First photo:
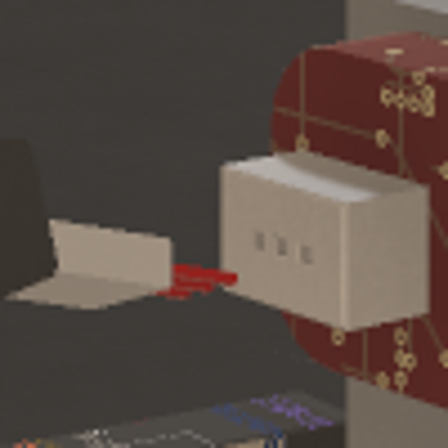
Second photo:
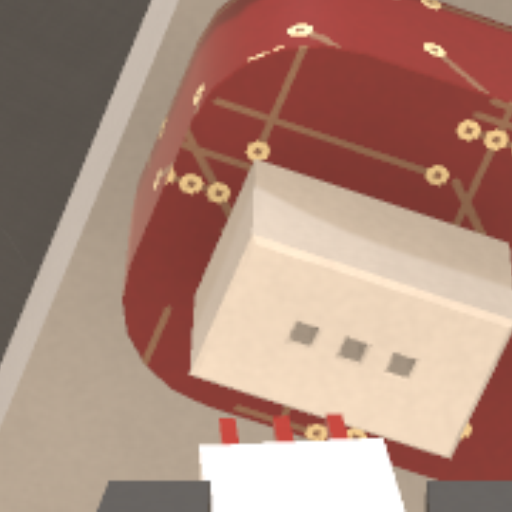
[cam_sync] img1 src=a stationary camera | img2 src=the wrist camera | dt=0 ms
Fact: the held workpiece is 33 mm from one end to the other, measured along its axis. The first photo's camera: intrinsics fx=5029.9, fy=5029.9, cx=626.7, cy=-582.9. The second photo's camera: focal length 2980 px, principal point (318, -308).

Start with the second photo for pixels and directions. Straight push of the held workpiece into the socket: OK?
No. Tilt the held workpiece's back end 5° to the left and 16° away from the viewer, pivoting on its tip. Roll it 21° clockwise, as seen from its back end. Shift the held workpiece 4.8 mm to the right and 1.9 mm toward the viewer. Then push it straight in.
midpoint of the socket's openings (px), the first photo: (280, 247)
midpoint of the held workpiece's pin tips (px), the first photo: (210, 286)
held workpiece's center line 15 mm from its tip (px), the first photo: (80, 266)
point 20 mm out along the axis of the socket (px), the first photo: (103, 284)
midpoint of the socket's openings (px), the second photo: (352, 352)
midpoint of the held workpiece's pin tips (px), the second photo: (280, 423)
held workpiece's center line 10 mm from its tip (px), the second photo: (292, 481)
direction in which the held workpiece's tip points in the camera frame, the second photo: [-0.09, -0.12, 0.99]
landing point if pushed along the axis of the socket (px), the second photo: (281, 375)
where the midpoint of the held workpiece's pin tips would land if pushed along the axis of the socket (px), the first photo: (256, 276)
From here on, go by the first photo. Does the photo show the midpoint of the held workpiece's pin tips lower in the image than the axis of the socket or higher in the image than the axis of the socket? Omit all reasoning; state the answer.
lower
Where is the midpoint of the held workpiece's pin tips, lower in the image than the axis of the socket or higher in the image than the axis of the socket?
lower
